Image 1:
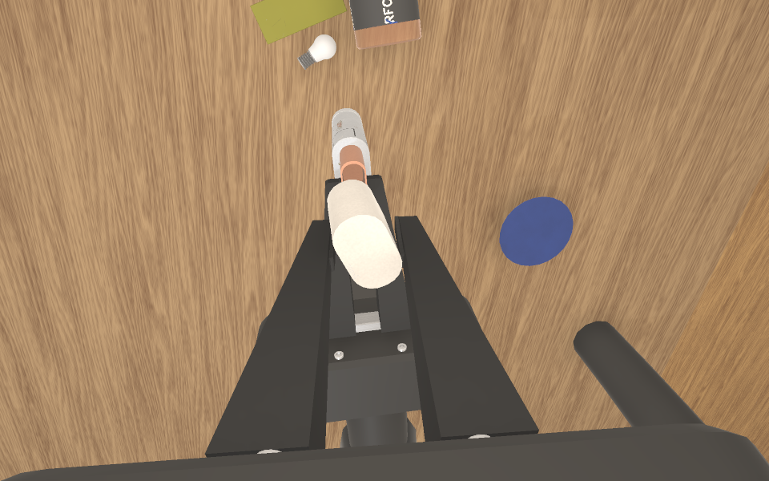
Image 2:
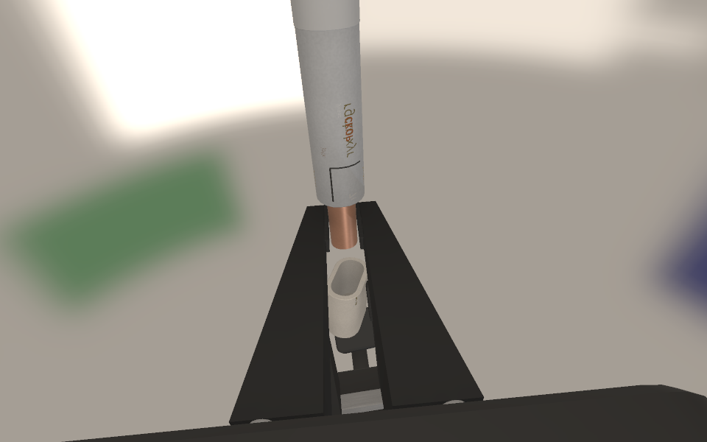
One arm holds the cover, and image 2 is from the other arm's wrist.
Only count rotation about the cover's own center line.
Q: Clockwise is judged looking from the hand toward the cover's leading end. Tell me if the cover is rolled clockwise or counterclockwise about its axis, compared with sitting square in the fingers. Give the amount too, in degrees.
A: 23° counterclockwise
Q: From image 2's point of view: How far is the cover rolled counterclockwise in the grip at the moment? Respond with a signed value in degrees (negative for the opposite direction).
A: -23
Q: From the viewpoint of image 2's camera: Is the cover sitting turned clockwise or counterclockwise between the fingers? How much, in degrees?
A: 23° clockwise
